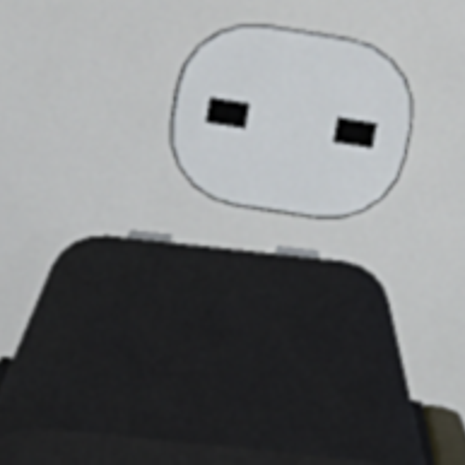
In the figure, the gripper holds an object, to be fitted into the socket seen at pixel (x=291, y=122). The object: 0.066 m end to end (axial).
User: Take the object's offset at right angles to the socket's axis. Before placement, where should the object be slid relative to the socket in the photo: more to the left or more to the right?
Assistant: It should be slid more to the right.
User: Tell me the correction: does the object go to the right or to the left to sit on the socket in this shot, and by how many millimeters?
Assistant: To the right, 10 millimeters
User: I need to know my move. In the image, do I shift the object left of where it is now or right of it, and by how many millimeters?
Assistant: Right of it, 10 mm
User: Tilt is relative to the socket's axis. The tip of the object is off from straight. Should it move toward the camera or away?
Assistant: toward
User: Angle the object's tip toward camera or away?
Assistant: toward
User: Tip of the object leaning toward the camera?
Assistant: No
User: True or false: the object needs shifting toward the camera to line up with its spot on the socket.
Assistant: True
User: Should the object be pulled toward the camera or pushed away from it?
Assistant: pulled
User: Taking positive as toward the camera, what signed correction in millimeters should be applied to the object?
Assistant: +11 mm
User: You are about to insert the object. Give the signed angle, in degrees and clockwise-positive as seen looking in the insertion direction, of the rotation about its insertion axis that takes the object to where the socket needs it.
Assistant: +2°
